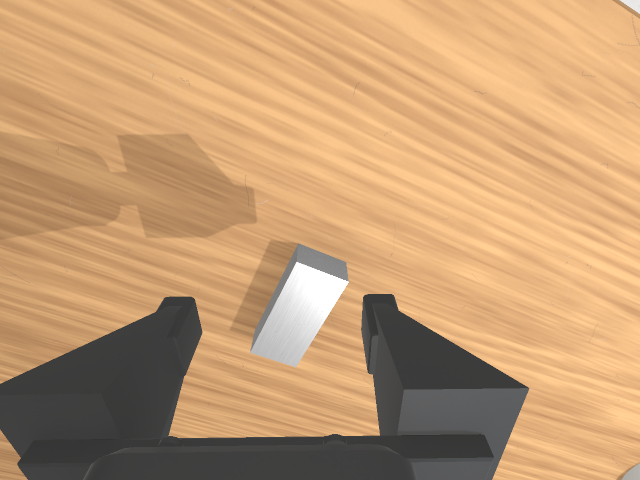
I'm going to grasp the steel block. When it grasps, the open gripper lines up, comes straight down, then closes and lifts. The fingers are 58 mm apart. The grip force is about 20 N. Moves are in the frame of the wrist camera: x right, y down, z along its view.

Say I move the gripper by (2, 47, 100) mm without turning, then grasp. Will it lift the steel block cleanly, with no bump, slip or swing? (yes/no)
no
